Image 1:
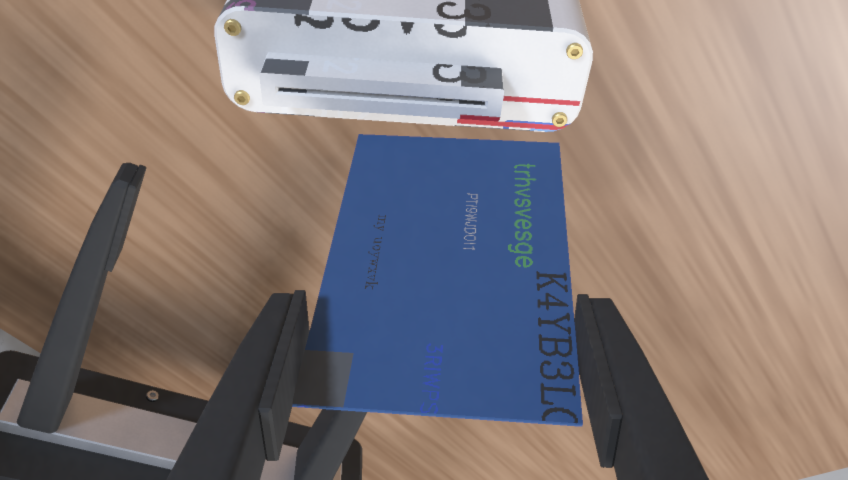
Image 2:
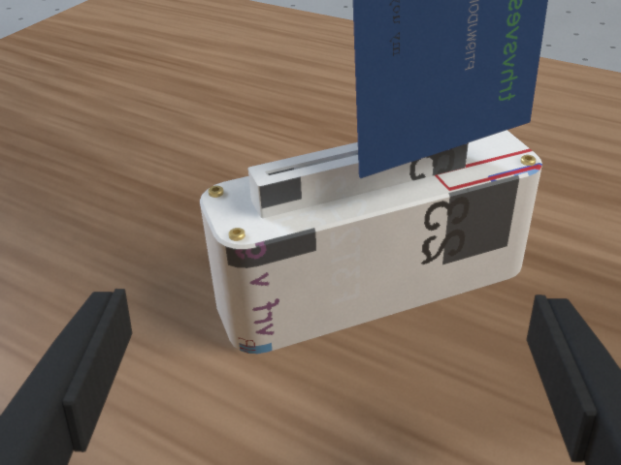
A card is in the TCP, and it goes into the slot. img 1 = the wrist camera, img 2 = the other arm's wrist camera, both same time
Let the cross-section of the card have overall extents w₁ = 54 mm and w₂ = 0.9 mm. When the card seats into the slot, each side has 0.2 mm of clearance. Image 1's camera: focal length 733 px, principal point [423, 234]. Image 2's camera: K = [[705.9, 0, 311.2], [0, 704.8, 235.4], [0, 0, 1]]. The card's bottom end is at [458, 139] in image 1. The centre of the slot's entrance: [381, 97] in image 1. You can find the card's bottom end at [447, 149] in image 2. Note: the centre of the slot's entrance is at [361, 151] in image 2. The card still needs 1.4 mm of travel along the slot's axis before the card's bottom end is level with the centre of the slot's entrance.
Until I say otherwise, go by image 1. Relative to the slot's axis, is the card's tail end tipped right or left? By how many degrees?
left, 2.7°

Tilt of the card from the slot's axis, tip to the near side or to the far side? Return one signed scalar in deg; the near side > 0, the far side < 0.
+0.7

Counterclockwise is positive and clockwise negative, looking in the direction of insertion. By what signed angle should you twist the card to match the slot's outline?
-3.7°

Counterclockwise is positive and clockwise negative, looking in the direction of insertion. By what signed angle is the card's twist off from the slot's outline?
+3.7°

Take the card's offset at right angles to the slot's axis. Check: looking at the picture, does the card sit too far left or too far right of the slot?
Too far right

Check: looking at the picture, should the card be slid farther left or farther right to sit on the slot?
Farther left

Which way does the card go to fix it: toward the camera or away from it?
Toward the camera, 10 mm.
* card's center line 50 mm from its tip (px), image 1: [446, 274]
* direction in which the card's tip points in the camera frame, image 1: [0.08, -0.69, 0.72]
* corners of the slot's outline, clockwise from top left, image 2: [271, 171], [443, 131], [445, 132], [272, 173]
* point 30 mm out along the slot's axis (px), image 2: [362, 48]
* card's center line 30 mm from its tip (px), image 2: [454, 46]
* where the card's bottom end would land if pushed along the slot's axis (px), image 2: [447, 153]
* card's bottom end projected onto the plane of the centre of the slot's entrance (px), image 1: [458, 136]

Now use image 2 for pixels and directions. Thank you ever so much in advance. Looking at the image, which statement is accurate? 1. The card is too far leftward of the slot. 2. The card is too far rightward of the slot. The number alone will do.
2

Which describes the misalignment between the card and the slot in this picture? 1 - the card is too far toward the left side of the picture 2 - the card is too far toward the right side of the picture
2

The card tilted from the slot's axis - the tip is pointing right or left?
right

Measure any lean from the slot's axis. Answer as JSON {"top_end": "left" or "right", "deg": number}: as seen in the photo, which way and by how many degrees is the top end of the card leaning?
{"top_end": "left", "deg": 2.0}
